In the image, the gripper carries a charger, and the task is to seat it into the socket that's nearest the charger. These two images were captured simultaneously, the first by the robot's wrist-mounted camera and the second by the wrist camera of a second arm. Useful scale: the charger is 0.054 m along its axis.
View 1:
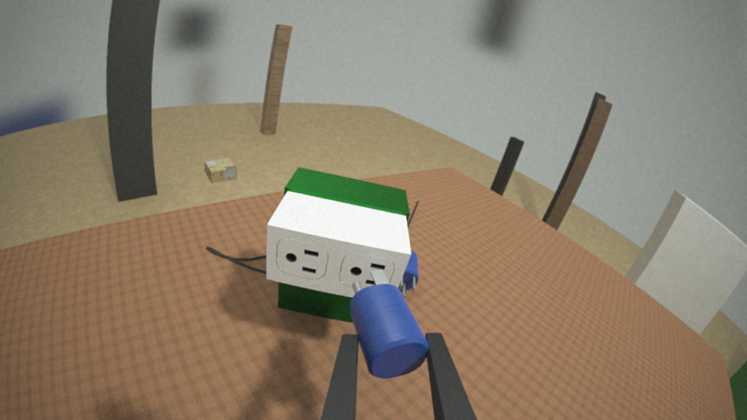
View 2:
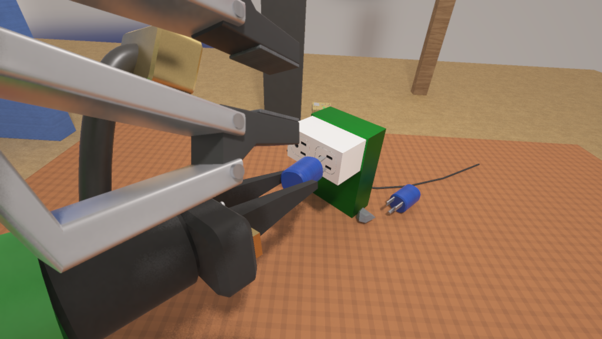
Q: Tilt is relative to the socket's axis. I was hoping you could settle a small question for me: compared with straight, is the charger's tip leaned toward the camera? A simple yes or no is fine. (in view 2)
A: No
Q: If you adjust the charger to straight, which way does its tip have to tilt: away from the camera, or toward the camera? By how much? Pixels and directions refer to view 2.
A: Toward the camera, 16 degrees
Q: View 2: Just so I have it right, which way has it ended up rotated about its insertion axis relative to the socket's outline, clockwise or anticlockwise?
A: Anticlockwise
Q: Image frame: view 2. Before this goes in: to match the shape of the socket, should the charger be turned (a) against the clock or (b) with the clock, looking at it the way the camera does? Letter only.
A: b
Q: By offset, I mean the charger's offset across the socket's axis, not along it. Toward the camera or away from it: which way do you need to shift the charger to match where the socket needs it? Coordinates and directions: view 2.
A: Away
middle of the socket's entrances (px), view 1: [366, 273]
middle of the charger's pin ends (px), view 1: [366, 282]
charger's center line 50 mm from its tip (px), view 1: [396, 353]
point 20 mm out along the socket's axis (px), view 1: [364, 298]
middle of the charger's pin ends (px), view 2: [319, 162]
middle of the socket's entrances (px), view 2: [325, 160]
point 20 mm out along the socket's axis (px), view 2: [312, 167]
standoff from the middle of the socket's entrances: 9.9 mm
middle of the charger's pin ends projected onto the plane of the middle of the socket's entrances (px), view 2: [325, 158]
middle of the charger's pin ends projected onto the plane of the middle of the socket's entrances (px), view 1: [367, 270]
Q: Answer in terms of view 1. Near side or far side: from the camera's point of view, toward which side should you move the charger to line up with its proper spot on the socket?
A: Far side
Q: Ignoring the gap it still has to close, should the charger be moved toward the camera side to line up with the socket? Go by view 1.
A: No
